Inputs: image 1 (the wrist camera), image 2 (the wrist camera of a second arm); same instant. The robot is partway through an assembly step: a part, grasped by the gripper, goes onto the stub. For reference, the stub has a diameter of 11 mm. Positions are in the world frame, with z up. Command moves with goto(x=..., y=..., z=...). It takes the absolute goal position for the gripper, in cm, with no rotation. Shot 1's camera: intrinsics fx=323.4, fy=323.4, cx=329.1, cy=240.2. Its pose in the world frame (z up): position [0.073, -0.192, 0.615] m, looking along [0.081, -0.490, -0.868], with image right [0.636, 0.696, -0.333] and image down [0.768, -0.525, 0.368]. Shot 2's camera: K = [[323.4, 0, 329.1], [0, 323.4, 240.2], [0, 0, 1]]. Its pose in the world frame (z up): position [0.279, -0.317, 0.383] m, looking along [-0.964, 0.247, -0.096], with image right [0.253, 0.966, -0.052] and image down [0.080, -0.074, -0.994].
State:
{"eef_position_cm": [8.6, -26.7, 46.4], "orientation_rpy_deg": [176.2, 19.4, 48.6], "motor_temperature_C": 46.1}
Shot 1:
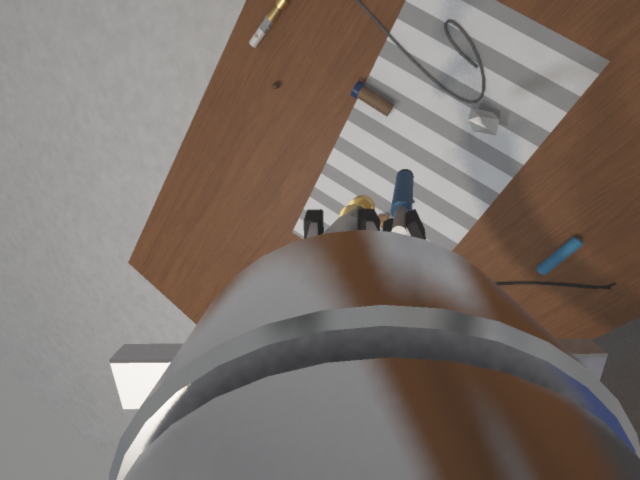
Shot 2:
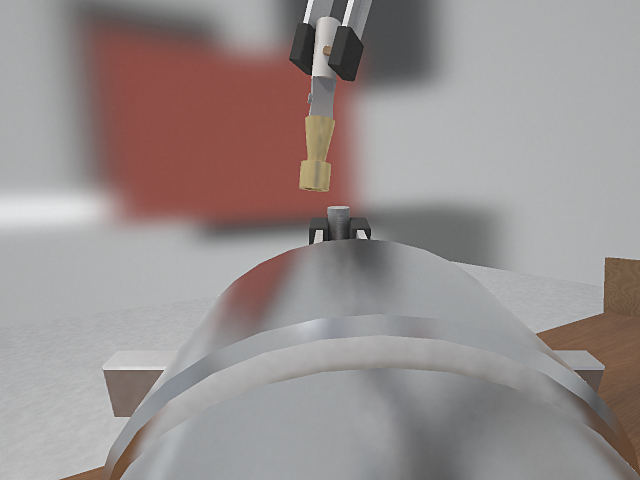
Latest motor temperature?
46.1 C
